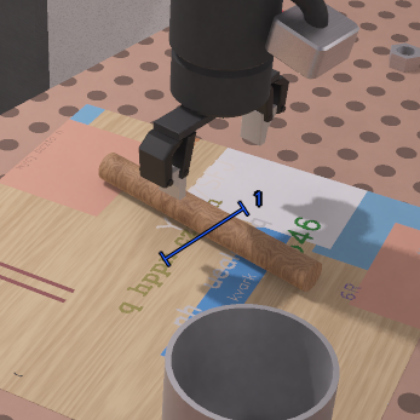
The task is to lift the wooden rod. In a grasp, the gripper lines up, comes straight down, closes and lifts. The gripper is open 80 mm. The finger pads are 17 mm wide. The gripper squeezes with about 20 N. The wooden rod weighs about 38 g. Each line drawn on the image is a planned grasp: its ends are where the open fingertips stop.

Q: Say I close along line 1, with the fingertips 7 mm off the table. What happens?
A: It's held firmly, and lifts cleanly.
